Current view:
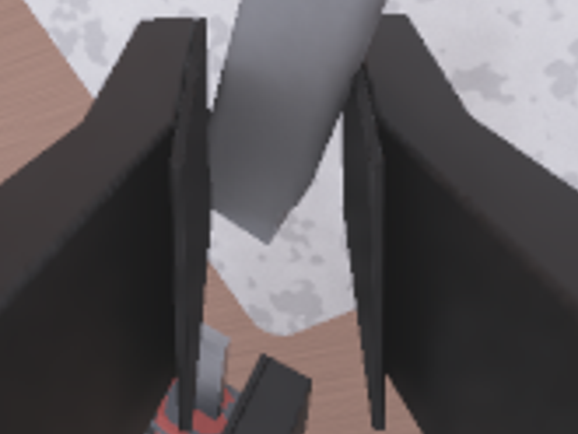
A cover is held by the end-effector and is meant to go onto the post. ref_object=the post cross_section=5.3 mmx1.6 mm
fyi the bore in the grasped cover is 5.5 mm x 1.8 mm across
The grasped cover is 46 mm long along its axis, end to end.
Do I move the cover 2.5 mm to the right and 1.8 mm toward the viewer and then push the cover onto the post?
Not yet. That move goes the wrong way. Tilt the cover's tail end 6 degrees to the left and 2 degrees away from the viewer, pivoting on its leading end. Move the cover 2.5 mm to the left and 1.8 mm toward the viewer. Then slide it straight on.
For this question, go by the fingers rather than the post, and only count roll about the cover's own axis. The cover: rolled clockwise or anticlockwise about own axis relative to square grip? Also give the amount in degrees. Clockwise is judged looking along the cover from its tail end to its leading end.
31 degrees clockwise
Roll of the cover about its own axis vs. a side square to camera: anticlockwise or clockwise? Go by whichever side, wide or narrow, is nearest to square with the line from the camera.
clockwise
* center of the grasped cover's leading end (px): [244, 203]
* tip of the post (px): [209, 333]
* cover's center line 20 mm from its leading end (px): [276, 108]
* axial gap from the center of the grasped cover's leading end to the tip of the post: 29.0 mm
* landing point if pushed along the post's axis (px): [230, 321]
